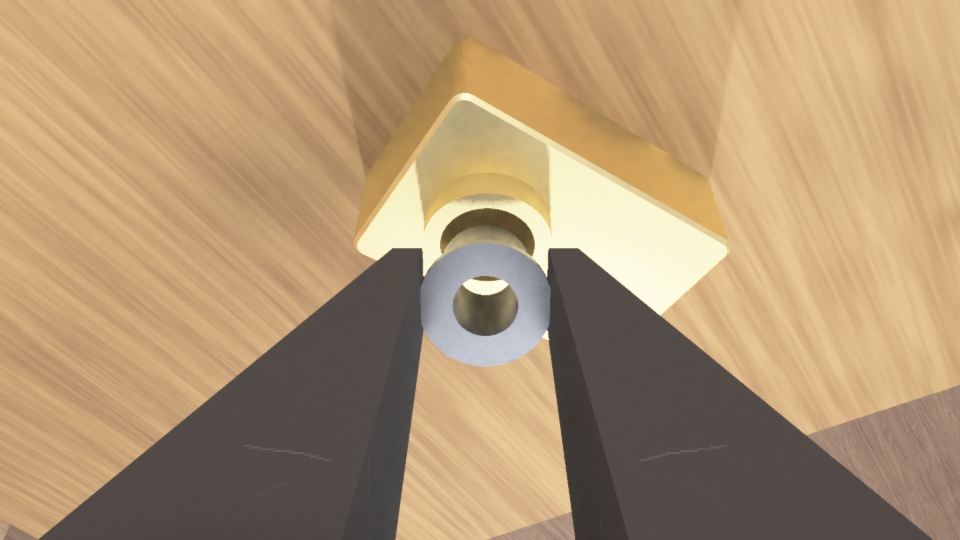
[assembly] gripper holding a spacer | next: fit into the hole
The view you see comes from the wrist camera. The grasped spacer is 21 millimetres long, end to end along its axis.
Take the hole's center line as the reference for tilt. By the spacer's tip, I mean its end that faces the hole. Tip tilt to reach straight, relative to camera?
20.1° toward the camera.
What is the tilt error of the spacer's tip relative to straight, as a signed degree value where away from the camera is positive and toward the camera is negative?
+20.1°
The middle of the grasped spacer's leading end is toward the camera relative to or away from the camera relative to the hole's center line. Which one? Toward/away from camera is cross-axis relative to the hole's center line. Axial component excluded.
Away
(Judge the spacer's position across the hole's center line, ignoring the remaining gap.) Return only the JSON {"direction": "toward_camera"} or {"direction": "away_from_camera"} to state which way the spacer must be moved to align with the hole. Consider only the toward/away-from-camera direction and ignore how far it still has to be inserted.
{"direction": "toward_camera"}
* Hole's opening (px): (487, 246)
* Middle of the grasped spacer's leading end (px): (485, 267)
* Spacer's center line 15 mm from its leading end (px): (485, 293)
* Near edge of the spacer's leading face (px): (485, 225)
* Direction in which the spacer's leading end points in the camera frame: [0.00, -0.37, 0.93]
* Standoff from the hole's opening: 6.4 mm
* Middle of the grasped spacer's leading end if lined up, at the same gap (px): (487, 264)
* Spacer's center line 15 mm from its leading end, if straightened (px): (484, 315)
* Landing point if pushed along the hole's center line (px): (485, 249)
